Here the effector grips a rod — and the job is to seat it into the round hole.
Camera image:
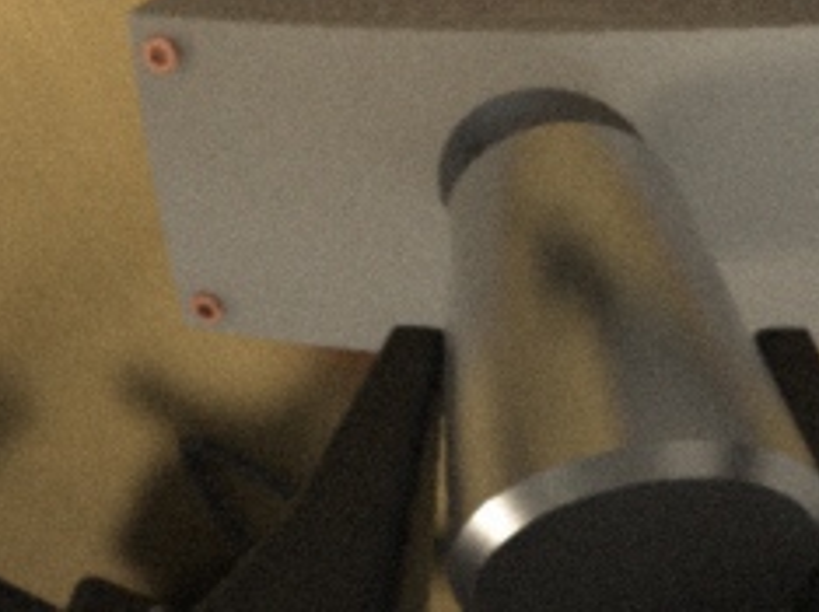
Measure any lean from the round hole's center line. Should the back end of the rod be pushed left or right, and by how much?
Left, 8.3°

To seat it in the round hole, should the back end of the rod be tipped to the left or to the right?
left

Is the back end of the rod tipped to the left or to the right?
right

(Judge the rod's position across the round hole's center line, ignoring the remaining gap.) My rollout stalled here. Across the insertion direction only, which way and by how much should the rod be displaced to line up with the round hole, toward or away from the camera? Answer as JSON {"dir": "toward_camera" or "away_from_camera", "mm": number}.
{"dir": "away_from_camera", "mm": 1.9}

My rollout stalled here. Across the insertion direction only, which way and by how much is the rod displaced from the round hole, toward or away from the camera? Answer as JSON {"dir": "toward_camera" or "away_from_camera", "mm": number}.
{"dir": "toward_camera", "mm": 1.9}

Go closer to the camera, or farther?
Farther.

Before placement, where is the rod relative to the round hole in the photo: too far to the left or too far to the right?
It's too far to the right.

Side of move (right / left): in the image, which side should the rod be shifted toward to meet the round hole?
Left

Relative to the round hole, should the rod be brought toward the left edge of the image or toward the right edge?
It should be brought toward the left edge.
